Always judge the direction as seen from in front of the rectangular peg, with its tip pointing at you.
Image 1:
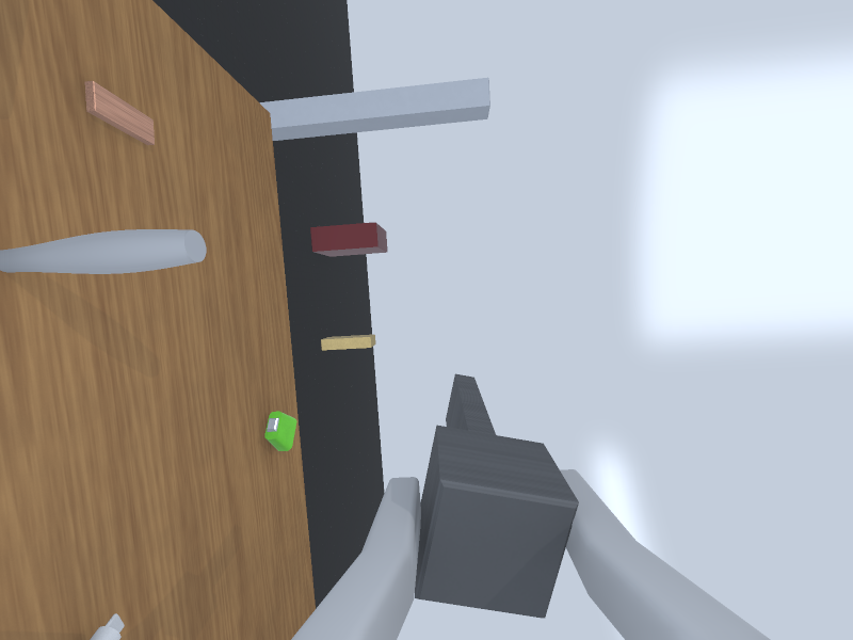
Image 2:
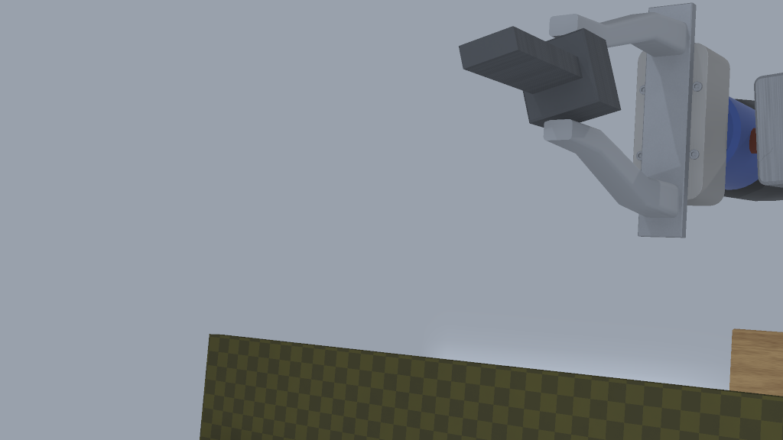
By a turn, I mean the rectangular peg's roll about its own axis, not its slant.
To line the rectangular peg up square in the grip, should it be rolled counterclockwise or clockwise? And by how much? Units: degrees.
clockwise, 15°
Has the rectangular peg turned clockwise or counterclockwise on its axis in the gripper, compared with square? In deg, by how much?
counterclockwise, 15°
